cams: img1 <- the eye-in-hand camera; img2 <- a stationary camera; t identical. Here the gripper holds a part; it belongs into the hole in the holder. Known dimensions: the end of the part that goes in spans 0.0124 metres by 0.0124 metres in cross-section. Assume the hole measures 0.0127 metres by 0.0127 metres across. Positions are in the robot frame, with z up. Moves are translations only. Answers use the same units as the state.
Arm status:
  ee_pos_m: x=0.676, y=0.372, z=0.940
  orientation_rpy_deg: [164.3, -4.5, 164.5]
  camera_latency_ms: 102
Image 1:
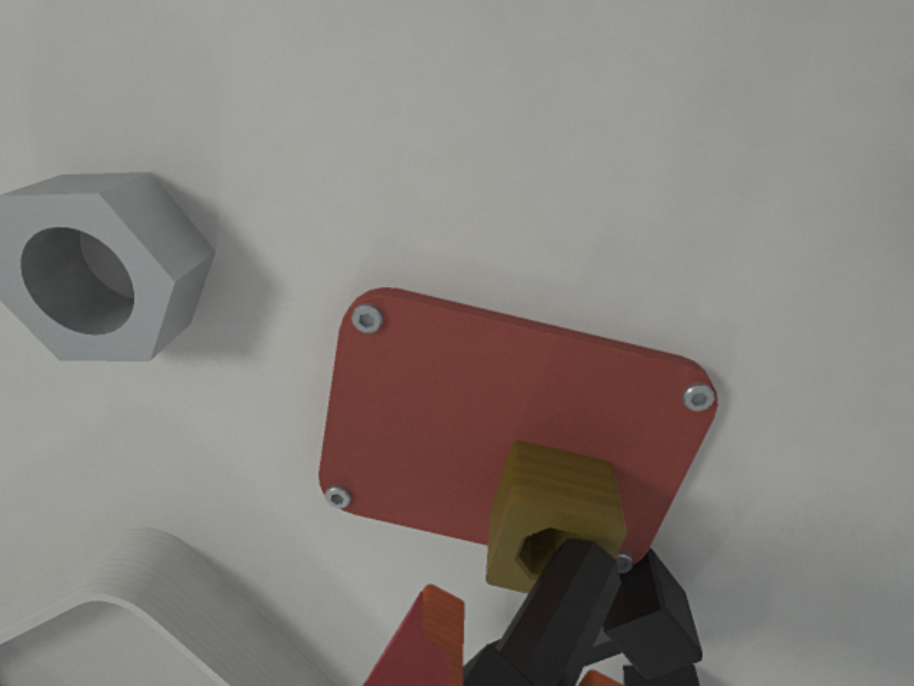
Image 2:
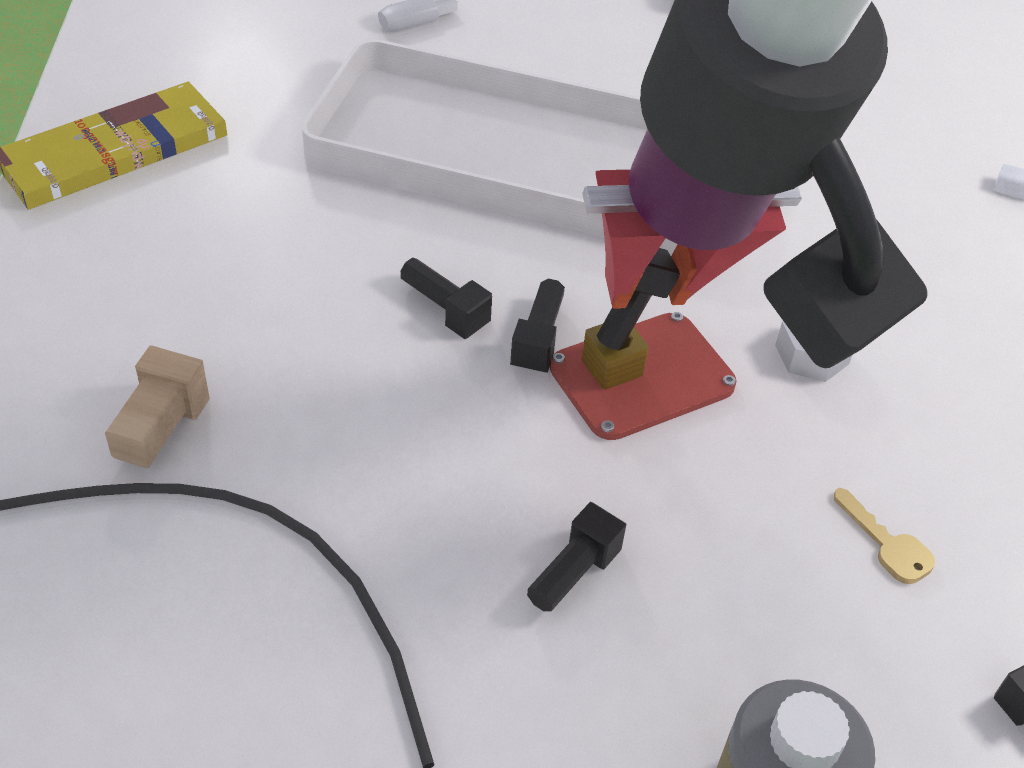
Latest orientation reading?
[164.3, -4.5, 164.5]
